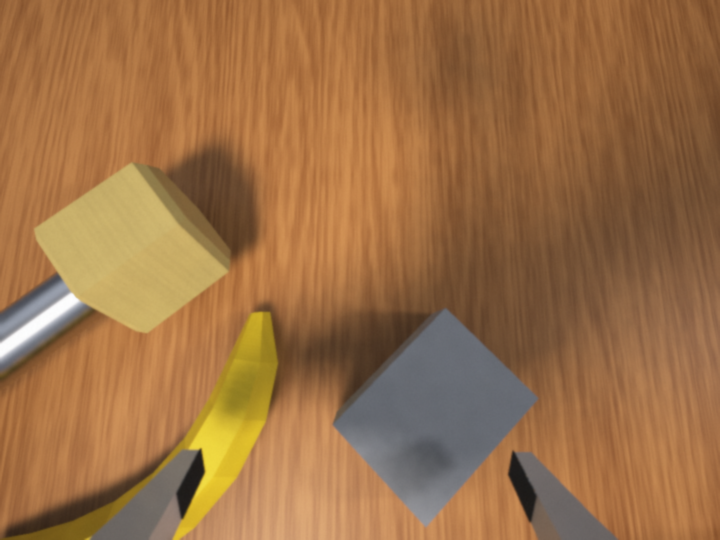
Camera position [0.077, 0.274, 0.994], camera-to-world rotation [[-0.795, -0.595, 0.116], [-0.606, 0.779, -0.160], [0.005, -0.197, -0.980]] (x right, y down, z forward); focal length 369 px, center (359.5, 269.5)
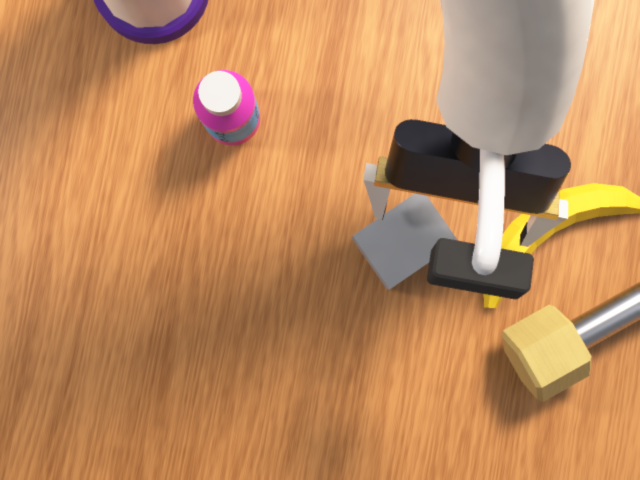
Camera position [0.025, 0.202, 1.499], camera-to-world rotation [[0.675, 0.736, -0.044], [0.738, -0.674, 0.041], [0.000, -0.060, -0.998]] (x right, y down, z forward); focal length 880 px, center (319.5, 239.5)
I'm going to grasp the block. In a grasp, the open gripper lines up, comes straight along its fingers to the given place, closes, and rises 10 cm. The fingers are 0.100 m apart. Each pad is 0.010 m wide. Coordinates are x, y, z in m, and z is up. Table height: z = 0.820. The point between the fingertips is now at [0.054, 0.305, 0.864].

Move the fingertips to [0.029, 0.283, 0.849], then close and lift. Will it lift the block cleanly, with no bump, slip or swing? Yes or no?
No

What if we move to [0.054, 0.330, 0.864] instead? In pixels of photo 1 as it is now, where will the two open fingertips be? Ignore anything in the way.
[150, 528] and [466, 530]

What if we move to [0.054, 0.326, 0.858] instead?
[166, 511] and [467, 513]

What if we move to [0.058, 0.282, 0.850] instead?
[251, 391] and [520, 393]
